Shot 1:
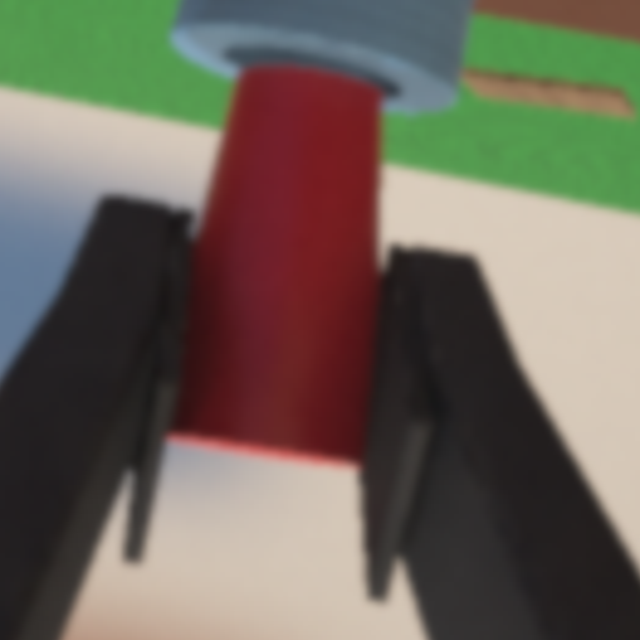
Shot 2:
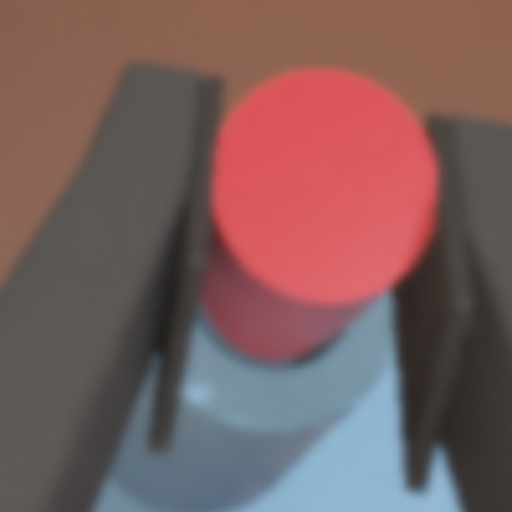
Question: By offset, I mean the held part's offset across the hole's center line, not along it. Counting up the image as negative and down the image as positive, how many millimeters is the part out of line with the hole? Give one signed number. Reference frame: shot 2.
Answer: +1 mm
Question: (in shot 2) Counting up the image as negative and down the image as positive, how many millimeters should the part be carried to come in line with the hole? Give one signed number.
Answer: -1 mm
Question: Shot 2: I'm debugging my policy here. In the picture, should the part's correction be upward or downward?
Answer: Upward
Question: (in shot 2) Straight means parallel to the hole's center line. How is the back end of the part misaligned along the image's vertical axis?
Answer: Tilted down
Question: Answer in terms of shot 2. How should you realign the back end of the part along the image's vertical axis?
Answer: Tilt it up
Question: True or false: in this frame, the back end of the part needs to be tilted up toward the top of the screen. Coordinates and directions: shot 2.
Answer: True
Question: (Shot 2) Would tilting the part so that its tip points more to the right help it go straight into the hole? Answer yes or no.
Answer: no
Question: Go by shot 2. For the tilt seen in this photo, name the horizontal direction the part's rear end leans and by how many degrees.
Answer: Left, 4°
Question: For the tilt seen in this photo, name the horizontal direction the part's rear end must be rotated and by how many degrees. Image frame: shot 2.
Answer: Right, 4°
